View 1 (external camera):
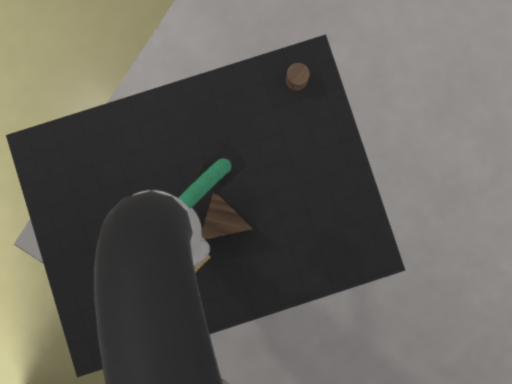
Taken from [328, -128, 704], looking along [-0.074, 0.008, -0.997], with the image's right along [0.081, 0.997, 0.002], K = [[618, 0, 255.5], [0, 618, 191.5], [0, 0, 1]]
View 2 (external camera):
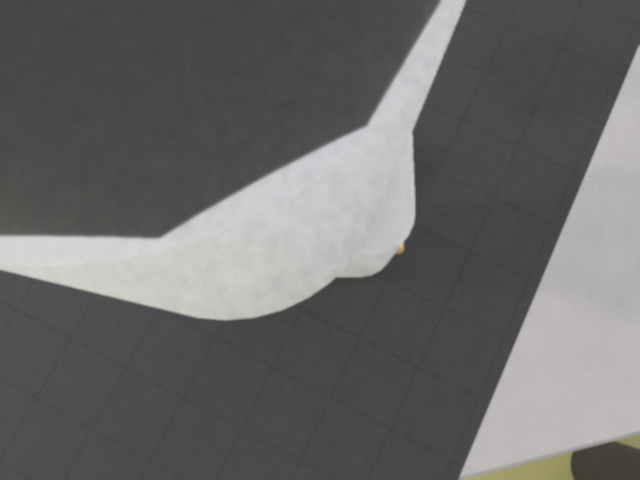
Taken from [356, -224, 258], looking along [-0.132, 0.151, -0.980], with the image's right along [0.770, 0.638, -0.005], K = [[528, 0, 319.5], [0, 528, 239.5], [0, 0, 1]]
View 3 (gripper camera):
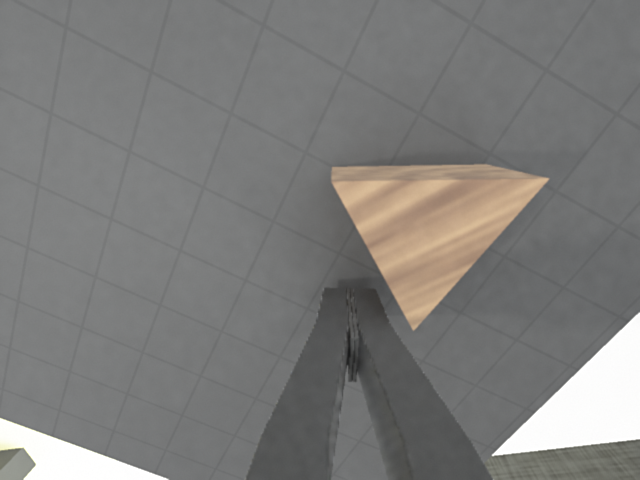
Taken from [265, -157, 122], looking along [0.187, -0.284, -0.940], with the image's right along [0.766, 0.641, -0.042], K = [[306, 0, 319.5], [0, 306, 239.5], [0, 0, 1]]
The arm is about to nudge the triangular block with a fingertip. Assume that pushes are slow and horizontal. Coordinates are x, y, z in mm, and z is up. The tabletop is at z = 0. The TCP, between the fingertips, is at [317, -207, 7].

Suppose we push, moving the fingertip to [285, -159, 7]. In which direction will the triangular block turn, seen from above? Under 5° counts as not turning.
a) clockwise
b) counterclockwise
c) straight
a

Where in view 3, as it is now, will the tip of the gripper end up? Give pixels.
[371, 172]

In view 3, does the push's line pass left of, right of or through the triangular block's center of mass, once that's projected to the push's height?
Left of it

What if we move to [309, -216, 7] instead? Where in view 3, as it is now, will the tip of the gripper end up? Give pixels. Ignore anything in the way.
[321, 309]
